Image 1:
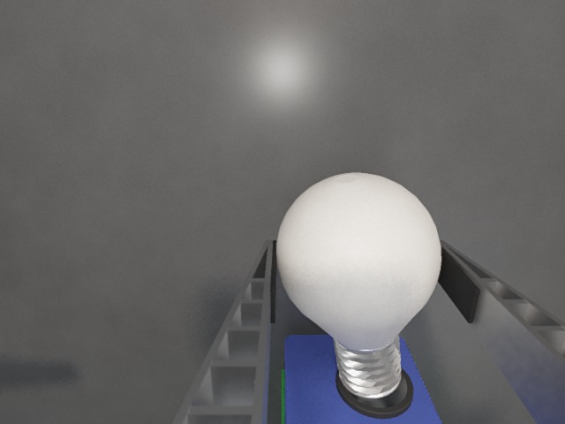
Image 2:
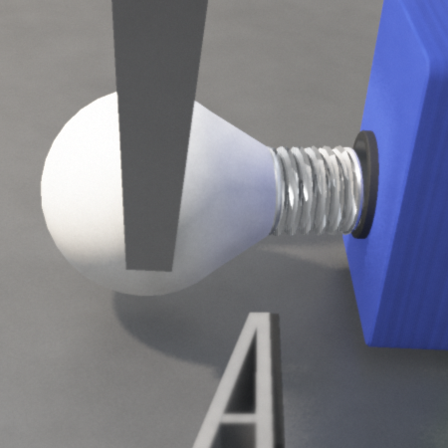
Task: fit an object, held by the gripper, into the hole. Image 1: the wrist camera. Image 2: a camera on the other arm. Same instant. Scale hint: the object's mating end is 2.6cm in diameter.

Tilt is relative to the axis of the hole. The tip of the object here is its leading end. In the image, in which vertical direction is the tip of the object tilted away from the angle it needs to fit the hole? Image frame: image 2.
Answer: Up

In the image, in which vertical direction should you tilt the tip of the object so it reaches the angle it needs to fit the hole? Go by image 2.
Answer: Down

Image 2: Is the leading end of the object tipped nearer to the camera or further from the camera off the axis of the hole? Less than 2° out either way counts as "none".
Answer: further

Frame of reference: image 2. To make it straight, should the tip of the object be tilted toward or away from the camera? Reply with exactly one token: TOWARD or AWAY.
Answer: TOWARD

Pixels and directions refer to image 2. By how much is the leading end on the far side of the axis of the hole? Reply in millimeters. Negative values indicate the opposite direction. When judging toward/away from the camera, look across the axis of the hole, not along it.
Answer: -0.8

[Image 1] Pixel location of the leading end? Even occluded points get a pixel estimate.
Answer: (369, 373)

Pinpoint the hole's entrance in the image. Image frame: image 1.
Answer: (374, 380)

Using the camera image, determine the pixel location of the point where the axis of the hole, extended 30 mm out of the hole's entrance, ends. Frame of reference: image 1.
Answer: (381, 321)

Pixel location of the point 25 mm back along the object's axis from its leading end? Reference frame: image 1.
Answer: (364, 327)

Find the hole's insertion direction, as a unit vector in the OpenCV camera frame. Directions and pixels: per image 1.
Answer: [0.00, 0.93, 0.36]

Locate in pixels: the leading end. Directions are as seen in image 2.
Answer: (349, 190)

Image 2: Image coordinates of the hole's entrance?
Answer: (357, 184)

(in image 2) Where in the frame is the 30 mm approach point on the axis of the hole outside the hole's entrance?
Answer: (254, 178)

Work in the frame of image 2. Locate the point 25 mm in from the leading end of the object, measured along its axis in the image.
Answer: (266, 191)

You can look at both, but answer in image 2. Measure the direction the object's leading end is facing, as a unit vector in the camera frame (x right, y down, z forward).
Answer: [0.96, -0.02, 0.26]

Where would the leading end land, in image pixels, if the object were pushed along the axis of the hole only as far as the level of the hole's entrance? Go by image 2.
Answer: (357, 190)

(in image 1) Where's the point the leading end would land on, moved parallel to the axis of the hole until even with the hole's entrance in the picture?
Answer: (369, 378)

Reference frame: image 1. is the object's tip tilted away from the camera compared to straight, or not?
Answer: yes

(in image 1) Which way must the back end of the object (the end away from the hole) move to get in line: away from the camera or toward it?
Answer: Away from the camera
